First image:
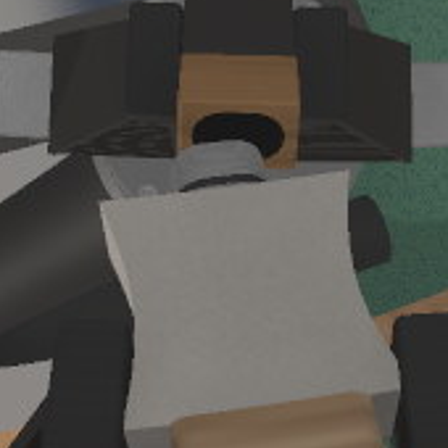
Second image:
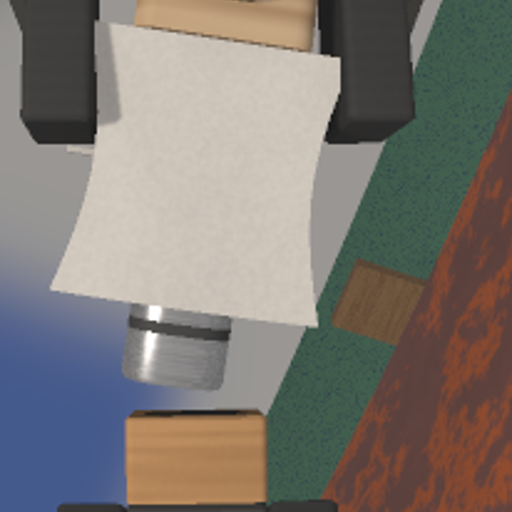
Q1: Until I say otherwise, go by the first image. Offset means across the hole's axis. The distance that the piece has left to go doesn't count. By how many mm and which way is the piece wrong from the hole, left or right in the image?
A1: 3.0 mm left
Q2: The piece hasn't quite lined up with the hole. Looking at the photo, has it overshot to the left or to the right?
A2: It has overshot to the left.
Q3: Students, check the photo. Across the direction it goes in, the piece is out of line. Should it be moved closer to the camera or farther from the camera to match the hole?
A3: Closer
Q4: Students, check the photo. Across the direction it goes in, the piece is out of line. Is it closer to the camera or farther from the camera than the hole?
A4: Farther
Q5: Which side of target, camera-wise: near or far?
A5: Far.
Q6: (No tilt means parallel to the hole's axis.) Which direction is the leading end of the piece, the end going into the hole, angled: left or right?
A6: left
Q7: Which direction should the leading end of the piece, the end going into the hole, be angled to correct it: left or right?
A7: right
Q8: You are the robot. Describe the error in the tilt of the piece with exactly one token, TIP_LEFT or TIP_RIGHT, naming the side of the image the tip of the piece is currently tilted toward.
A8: TIP_LEFT
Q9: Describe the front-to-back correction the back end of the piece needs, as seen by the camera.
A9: Leaning toward the camera
